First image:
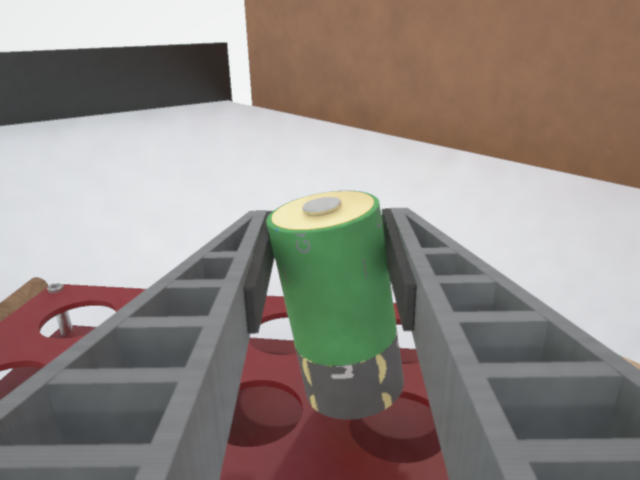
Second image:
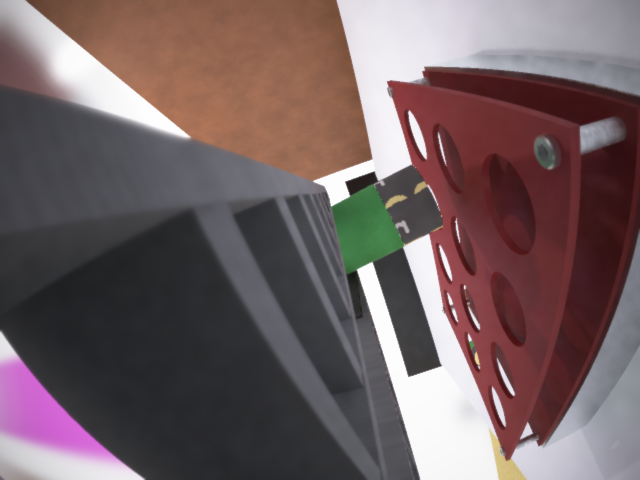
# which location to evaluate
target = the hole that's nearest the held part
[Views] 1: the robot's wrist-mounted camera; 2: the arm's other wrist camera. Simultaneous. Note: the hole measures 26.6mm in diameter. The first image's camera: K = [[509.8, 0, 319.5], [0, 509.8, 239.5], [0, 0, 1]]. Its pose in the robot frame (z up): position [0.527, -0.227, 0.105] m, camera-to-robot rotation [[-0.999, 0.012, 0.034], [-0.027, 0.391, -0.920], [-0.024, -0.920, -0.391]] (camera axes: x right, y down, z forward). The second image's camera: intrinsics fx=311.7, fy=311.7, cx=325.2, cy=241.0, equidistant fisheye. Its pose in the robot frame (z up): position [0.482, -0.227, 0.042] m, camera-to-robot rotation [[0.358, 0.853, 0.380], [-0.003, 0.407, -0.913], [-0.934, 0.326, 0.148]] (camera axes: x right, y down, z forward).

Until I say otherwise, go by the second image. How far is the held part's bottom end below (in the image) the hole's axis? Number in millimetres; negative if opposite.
10.1
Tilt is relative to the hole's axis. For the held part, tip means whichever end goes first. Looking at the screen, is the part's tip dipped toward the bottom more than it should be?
No
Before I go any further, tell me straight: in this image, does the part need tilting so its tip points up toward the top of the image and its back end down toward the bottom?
No
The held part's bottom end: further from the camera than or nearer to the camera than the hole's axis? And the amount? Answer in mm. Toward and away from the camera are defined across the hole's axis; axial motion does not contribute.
6.1 mm further
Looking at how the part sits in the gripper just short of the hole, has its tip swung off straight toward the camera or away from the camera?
Its tip has swung 3° toward the camera.
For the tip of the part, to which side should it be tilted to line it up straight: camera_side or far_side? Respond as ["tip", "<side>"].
["tip", "far_side"]
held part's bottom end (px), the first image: [354, 385]
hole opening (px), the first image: [398, 423]
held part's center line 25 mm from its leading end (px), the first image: [339, 303]
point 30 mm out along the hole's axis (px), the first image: [402, 327]
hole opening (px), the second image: [447, 159]
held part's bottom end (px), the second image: [427, 195]
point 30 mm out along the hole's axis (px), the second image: [369, 185]
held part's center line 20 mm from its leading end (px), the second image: [380, 219]
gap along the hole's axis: 10.6 mm
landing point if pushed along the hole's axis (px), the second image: [452, 186]
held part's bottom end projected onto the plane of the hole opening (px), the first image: [354, 416]
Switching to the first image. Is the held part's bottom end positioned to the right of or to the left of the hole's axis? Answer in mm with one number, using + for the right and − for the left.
-11.7
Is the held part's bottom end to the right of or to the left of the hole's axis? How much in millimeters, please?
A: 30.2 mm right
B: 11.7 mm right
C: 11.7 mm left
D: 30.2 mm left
C
